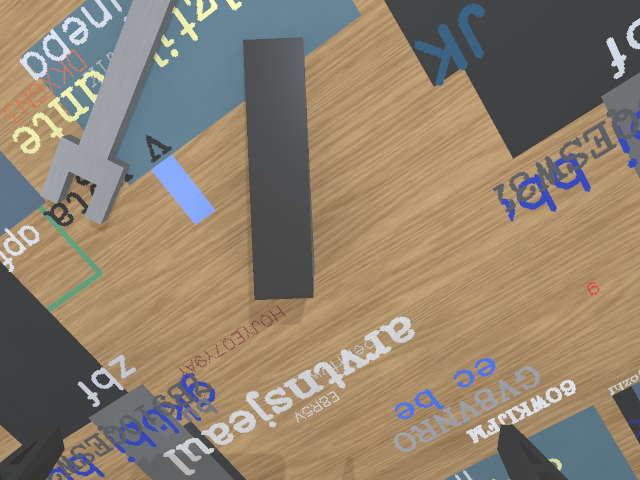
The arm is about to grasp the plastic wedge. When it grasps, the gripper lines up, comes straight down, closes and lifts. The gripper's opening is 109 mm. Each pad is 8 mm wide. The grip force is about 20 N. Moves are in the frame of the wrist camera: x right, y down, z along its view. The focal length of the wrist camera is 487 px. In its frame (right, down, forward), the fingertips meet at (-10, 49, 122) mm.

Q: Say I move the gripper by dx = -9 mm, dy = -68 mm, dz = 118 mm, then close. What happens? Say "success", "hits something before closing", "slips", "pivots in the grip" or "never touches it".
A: success
